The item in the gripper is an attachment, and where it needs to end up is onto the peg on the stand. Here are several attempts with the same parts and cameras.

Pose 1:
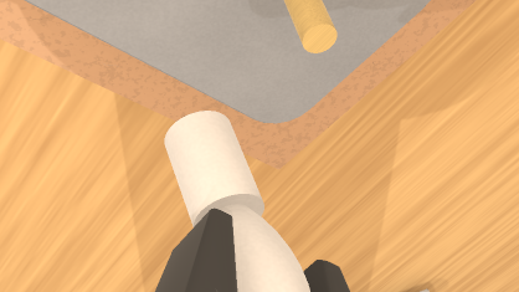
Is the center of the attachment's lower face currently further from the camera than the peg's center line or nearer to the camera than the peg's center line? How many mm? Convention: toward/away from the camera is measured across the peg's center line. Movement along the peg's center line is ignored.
further, 4.5 mm
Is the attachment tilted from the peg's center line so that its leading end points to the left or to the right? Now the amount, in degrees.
left, 4.1°

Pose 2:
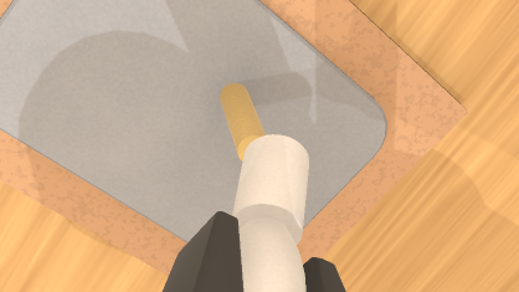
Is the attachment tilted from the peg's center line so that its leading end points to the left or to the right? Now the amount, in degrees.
right, 19.4°

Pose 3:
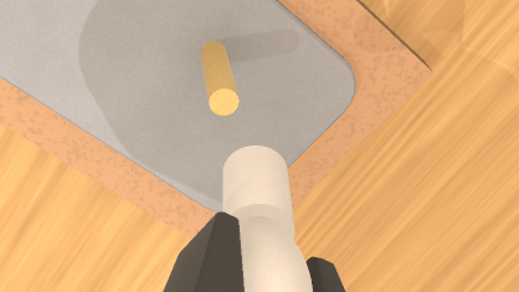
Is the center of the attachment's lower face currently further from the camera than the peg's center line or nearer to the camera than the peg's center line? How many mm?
further, 2.7 mm
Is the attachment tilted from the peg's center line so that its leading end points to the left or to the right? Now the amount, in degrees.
right, 5.8°

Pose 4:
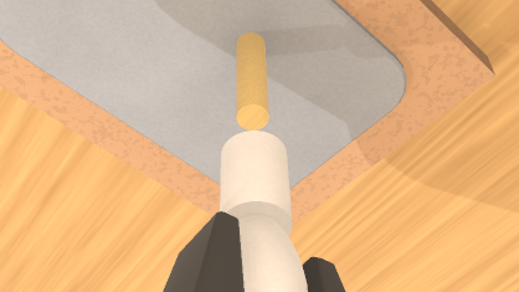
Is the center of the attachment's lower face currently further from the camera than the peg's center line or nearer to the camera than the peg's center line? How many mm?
0.0 mm
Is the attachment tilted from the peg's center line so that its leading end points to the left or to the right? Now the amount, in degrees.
0.0°

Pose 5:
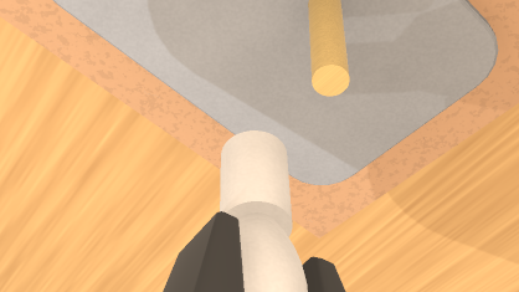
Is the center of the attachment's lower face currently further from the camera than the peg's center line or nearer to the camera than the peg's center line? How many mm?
further, 16.8 mm
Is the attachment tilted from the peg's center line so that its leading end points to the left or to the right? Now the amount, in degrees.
left, 2.6°
